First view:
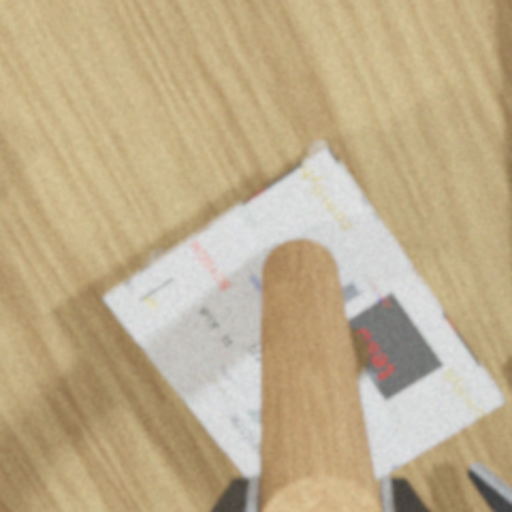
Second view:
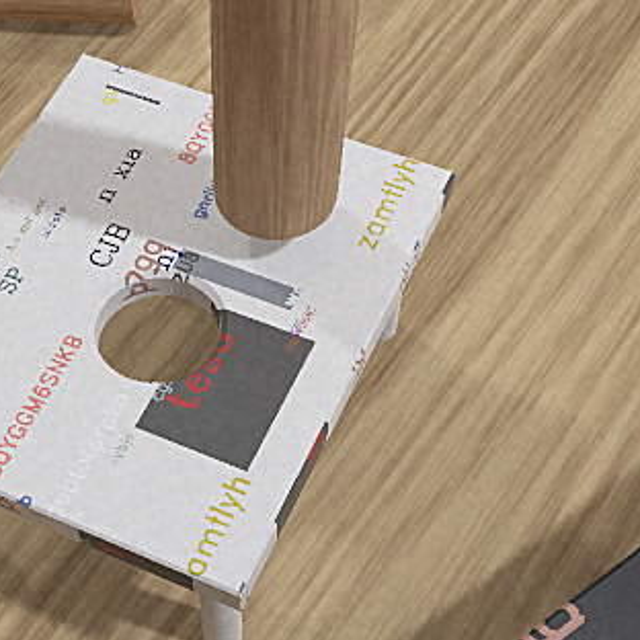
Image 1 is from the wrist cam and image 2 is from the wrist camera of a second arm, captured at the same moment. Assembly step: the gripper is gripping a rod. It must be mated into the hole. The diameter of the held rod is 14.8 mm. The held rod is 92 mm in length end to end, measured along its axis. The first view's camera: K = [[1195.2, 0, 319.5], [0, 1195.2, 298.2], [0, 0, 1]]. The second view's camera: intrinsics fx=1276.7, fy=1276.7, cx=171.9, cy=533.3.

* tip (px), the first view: x=300, y=275
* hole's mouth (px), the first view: x=331, y=360
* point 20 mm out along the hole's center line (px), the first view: x=332, y=403
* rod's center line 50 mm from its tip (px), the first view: x=309, y=384
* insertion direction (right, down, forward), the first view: [0.00, -0.34, 0.94]
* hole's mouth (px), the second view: x=157, y=325
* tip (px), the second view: x=275, y=189
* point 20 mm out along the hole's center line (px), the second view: x=143, y=213
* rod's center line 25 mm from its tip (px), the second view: x=283, y=29
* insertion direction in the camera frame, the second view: [0.06, 0.44, 0.89]
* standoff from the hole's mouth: 5.7 mm
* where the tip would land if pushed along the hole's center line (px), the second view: x=275, y=221
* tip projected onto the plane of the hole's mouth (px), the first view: x=300, y=265
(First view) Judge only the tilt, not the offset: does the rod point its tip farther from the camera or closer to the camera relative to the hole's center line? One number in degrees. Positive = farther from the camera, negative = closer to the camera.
0
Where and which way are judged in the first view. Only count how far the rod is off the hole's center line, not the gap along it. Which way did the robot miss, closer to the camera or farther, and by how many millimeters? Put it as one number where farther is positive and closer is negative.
-20.0 mm
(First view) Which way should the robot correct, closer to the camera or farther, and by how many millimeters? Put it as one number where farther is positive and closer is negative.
+20.0 mm
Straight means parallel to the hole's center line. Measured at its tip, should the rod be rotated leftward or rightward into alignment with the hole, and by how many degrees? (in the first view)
Rightward, 2°
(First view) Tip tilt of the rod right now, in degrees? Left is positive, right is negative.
+2°
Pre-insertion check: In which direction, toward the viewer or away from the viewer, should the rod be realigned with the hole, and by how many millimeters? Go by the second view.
Toward the viewer, 14.7 mm
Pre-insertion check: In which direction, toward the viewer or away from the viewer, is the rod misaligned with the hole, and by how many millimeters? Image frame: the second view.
Away from the viewer, 14.7 mm
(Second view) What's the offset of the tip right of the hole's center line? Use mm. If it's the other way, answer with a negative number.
14.9
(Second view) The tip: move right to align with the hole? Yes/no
no
